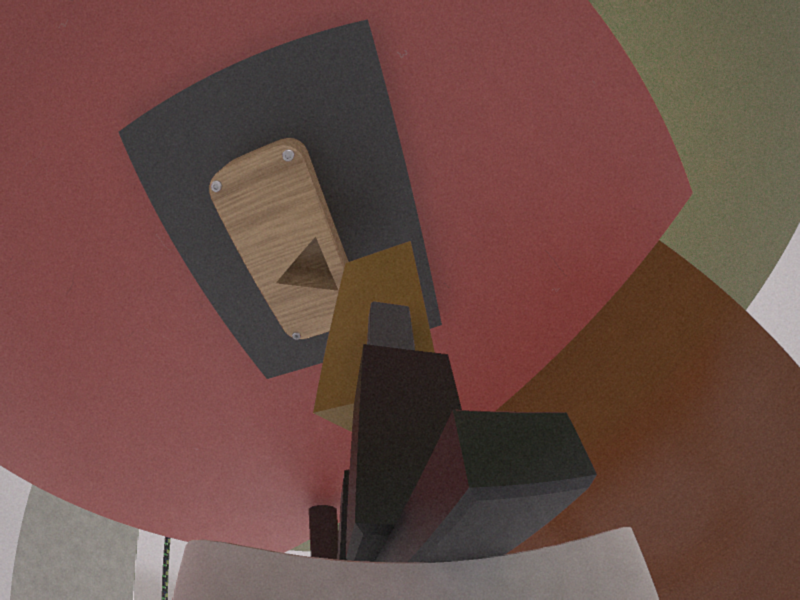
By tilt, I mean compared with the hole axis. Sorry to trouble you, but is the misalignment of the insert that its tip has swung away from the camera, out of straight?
Yes

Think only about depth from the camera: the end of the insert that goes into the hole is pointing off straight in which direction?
Away from the camera

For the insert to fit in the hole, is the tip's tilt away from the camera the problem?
Yes

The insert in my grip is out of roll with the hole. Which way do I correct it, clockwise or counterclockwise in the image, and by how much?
Counterclockwise, by 25°.

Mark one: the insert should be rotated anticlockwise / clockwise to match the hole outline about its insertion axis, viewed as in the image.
anticlockwise

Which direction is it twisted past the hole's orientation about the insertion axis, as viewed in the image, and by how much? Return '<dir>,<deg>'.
clockwise,25

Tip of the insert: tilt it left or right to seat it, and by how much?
Left by 9°

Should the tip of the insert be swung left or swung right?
It should be swung left.

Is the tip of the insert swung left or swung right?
It's swung right.

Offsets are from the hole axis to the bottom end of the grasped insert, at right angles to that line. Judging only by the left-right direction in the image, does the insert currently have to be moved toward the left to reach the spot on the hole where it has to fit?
Yes

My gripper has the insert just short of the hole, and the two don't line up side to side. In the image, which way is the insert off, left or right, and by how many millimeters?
Right, 35.7 mm
